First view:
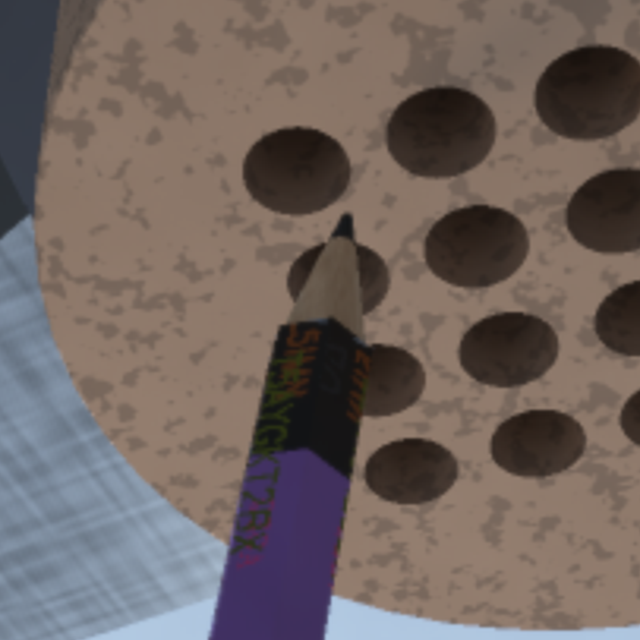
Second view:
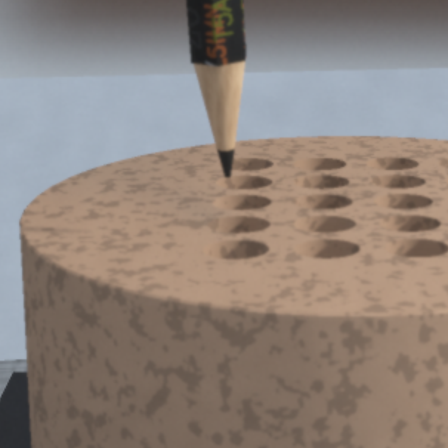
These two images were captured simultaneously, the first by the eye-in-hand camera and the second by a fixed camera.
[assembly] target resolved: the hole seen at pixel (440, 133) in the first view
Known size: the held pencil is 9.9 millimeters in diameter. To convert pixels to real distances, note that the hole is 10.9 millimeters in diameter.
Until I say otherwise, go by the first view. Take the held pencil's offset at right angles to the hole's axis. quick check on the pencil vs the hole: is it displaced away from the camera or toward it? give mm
away from the camera, 0.8 mm

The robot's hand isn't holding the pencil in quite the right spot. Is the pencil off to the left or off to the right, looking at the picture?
It's off to the left.

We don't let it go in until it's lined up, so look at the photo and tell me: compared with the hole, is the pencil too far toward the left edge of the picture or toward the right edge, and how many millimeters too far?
Toward the left edge, 9.5 mm

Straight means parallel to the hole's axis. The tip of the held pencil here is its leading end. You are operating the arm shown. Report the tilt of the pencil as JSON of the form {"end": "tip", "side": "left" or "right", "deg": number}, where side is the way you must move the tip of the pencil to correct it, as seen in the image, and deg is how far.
{"end": "tip", "side": "left", "deg": 7.6}
